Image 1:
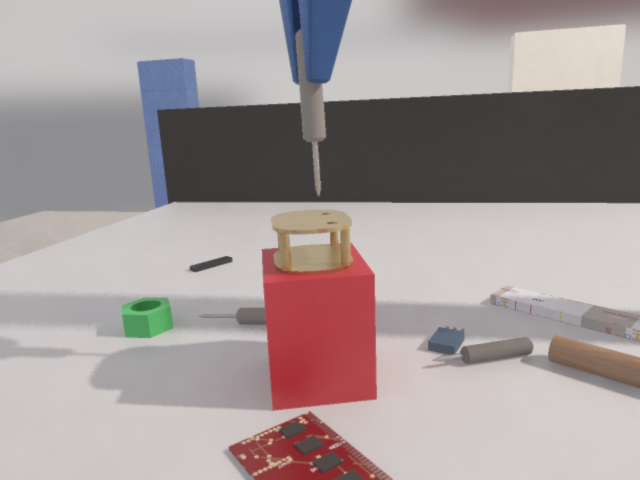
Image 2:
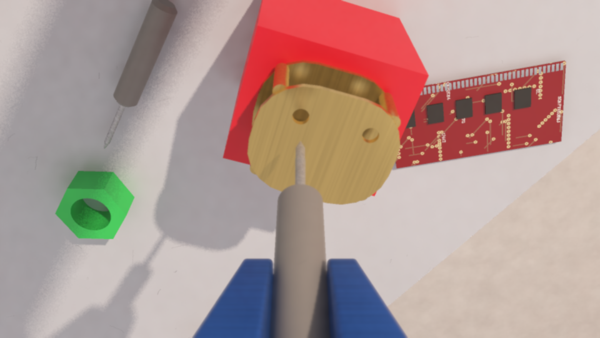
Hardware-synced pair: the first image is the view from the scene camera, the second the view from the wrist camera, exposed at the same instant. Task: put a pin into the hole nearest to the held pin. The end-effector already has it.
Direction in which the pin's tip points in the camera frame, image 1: [0.07, 0.96, 0.26]
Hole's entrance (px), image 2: (300, 116)
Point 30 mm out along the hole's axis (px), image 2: (301, 165)
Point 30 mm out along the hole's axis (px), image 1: (323, 158)
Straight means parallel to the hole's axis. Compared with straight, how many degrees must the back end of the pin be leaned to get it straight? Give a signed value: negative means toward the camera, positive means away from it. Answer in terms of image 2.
-2°
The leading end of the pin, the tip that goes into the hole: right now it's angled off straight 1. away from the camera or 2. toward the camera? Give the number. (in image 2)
2
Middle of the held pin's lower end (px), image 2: (300, 141)
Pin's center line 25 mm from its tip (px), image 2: (300, 188)
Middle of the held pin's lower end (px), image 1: (318, 196)
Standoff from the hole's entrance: 9.8 mm
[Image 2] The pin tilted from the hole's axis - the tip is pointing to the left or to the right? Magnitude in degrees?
0°
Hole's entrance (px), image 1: (325, 213)
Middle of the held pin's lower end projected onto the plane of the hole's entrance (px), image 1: (319, 214)
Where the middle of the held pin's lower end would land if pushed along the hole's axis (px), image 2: (300, 126)
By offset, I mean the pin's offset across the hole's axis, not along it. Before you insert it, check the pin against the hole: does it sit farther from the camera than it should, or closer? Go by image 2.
Farther
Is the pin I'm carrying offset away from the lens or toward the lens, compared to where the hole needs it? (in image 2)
It's offset away from the lens.
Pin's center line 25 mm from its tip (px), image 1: (315, 149)
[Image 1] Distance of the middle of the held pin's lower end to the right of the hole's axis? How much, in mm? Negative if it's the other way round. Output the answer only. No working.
-3.4
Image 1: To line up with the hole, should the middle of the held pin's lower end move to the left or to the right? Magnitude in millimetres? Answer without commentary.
3.4 mm right
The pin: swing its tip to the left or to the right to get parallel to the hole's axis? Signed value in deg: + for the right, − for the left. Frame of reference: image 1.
-1
